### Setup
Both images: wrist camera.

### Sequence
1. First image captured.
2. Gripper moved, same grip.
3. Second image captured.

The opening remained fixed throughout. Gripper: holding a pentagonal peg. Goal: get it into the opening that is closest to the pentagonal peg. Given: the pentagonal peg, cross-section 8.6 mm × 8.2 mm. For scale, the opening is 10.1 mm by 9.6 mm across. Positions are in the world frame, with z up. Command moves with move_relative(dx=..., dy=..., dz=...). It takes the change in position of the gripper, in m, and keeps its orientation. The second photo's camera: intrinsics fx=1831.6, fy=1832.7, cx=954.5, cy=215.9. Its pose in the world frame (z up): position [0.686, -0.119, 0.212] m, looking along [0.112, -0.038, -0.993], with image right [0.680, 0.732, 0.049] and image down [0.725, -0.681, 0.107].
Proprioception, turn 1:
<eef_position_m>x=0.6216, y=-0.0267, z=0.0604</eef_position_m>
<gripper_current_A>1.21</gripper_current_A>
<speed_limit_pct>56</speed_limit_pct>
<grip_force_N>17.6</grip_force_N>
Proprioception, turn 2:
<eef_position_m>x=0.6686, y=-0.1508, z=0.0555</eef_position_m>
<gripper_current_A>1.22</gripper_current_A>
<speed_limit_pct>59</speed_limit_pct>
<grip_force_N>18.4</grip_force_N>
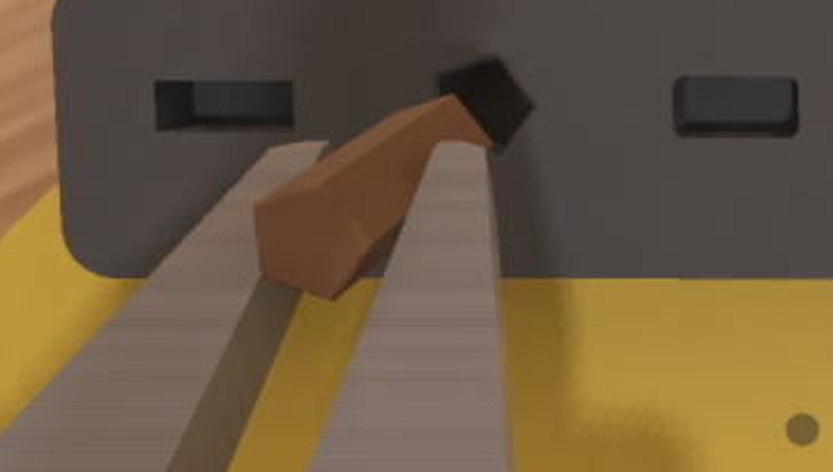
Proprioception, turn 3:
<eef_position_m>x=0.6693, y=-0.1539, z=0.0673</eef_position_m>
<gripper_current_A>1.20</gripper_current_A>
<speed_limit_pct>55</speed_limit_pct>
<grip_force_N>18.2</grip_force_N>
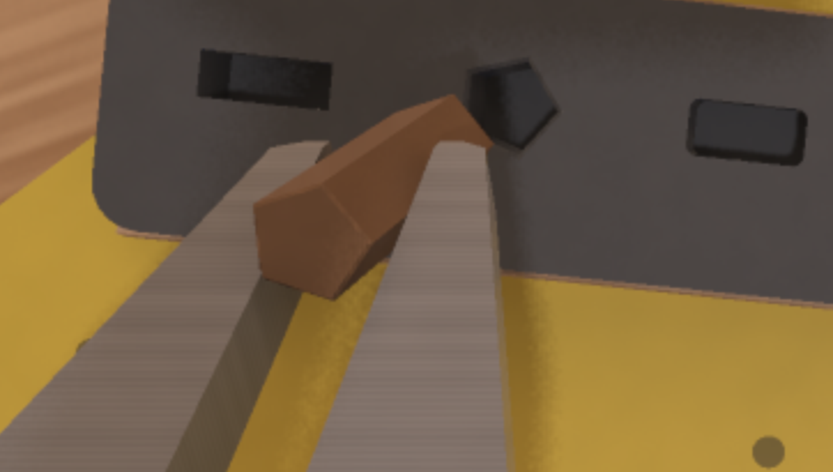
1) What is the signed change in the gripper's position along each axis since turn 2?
x=0.0007, y=-0.0031, z=0.0118
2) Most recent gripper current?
1.20 A
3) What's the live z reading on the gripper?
0.0673 m
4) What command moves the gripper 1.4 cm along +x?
move_relative(dx=0.0140, dy=0.0000, dz=0.0000)
